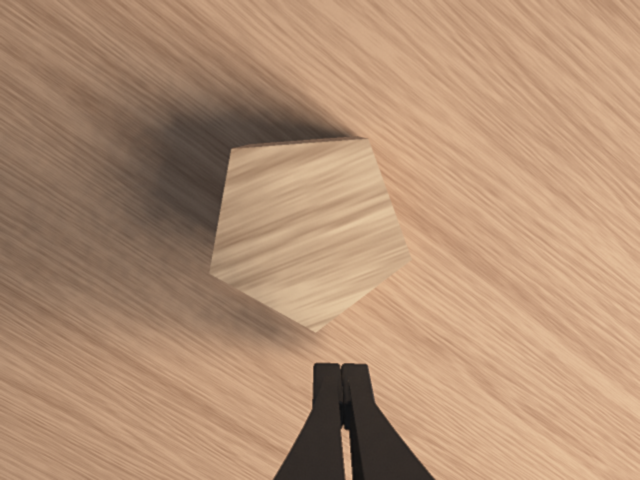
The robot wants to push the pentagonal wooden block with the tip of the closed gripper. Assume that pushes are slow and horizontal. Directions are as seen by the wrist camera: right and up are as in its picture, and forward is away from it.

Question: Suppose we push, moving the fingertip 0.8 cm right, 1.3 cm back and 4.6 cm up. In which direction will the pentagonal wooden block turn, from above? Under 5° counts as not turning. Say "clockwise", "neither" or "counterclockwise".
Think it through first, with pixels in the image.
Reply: The push goes from [340, 375] to [365, 261].
In the image, it goes mostly up.
The center of mass is at [308, 222].
The push's line passes right of the center of mass.
Pushing up, right of the center of mass, turns it counterclockwise.
Answer: counterclockwise

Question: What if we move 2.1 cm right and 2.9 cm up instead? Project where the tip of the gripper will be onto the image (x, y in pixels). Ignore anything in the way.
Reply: [393, 300]

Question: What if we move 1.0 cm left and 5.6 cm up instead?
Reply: [314, 233]

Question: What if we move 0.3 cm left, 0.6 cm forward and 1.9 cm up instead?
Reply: [332, 322]
